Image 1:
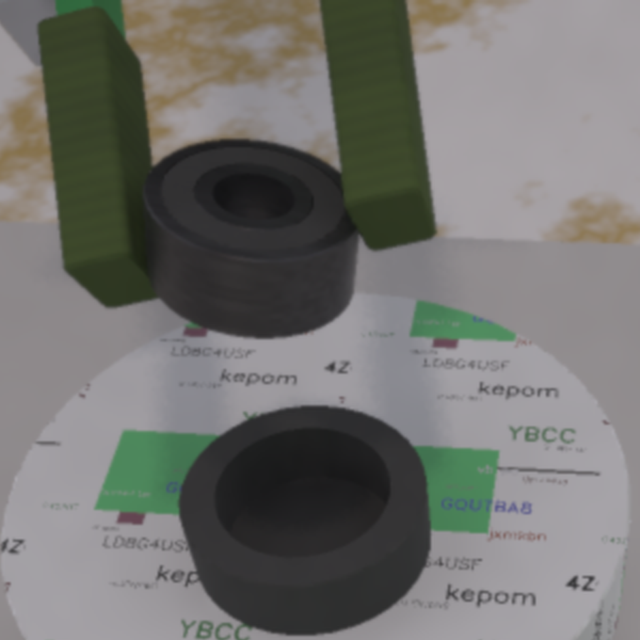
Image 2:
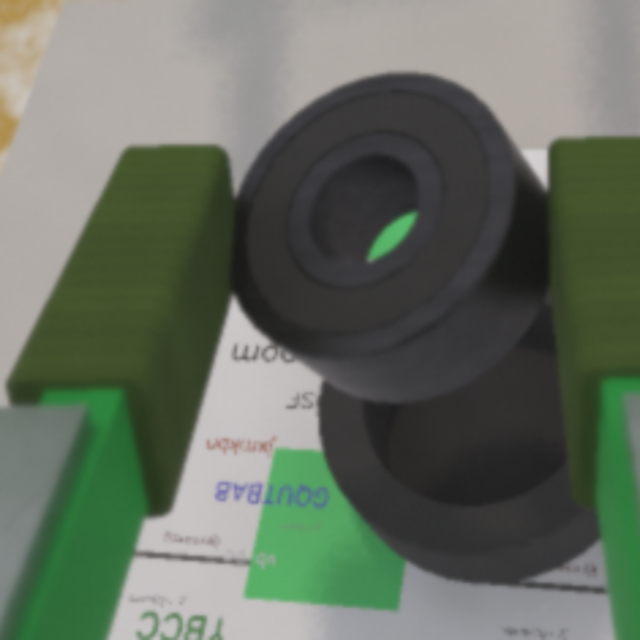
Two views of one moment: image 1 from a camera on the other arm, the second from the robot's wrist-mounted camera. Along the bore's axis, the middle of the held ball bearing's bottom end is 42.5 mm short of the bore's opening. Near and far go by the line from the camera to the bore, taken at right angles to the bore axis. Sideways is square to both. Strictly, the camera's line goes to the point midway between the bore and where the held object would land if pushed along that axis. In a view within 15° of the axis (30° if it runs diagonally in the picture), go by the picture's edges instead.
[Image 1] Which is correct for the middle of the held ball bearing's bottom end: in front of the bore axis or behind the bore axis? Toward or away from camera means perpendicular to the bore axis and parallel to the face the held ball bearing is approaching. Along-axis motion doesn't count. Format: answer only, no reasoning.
behind
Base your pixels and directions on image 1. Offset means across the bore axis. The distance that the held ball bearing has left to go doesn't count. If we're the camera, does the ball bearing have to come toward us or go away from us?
toward us
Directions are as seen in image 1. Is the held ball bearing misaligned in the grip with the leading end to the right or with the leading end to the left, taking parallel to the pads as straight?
left
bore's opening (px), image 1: [302, 490]
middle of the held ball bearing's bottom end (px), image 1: [252, 274]
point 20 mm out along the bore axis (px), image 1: [285, 403]
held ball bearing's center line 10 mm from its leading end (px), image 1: [253, 213]
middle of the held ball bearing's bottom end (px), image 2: [417, 261]
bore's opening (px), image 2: [477, 392]
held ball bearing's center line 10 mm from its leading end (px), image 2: [375, 220]
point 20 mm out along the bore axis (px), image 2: [446, 327]
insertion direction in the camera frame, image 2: [0.18, 0.48, 0.86]
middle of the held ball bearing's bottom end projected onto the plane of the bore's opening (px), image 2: [489, 413]
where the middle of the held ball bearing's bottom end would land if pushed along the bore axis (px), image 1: [294, 477]
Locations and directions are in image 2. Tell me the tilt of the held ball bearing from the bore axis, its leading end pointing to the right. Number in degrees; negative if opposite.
11
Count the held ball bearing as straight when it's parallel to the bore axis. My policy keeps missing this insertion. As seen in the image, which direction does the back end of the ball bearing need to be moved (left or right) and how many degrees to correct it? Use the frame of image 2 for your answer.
Right, 11 degrees
